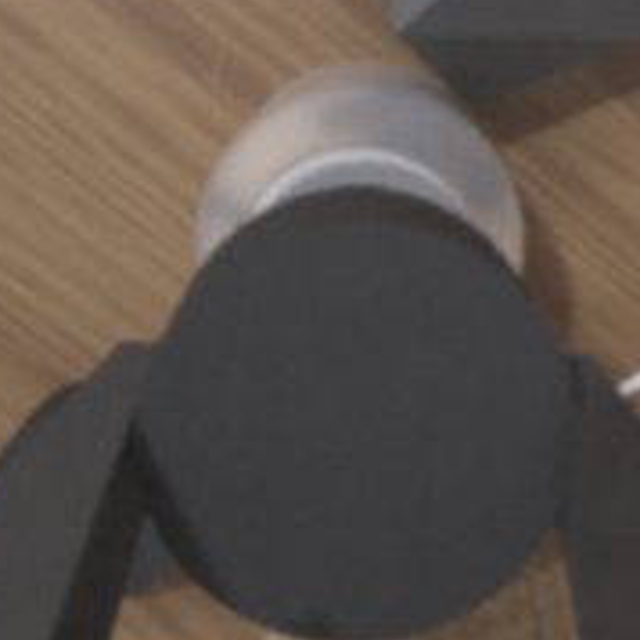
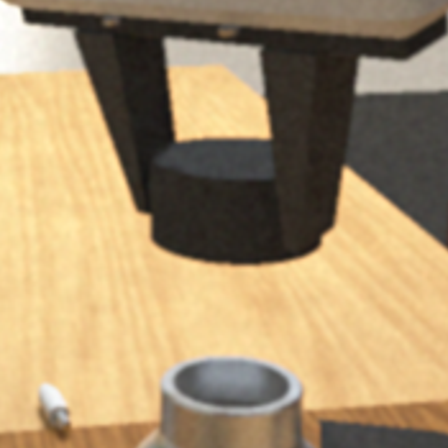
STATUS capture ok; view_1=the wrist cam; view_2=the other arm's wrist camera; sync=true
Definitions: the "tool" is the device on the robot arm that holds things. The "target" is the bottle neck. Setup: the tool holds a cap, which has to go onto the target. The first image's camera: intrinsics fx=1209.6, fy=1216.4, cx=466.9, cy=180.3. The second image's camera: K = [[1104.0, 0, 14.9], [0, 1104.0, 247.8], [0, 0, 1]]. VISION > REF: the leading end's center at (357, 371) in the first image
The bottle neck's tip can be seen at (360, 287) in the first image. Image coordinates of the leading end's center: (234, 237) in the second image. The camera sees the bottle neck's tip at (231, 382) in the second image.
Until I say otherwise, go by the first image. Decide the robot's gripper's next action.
It's lined up and straight, so push it straight on.
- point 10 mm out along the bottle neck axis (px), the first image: (360, 304)
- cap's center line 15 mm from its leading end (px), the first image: (358, 417)
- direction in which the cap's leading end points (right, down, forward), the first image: [-0.10, -0.16, 0.98]
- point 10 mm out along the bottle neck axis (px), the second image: (232, 347)
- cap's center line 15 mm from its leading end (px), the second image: (237, 180)
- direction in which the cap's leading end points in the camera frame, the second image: [0.02, 0.95, 0.32]
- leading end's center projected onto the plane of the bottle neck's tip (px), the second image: (230, 382)
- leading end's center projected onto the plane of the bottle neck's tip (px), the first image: (359, 287)
